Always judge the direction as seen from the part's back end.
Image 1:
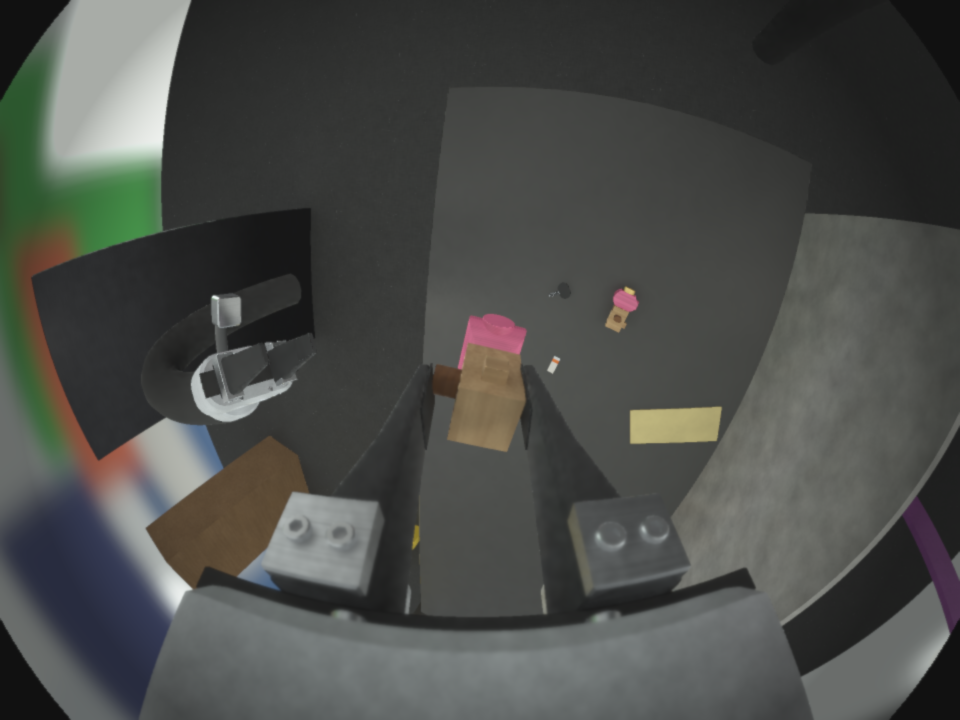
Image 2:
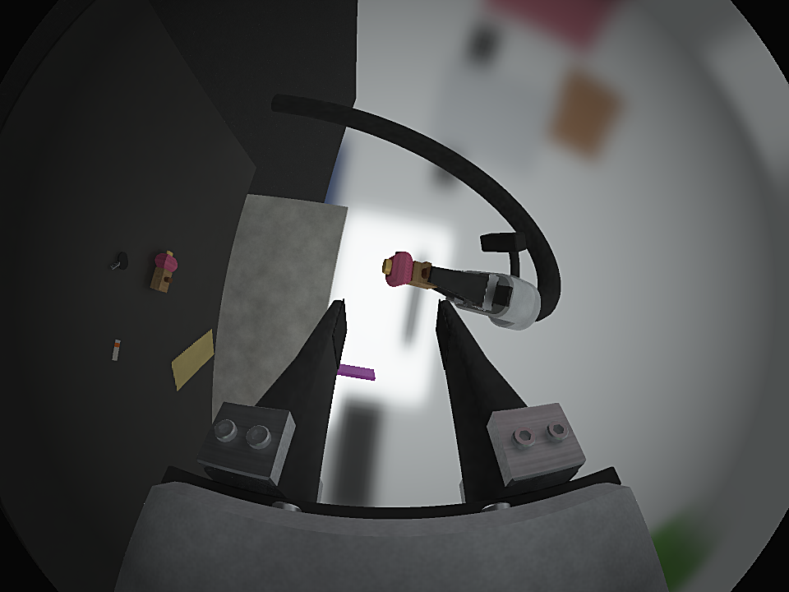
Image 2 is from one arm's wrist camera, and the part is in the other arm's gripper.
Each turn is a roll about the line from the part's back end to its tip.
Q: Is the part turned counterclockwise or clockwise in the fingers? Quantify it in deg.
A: 12.5° clockwise

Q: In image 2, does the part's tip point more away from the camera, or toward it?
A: toward
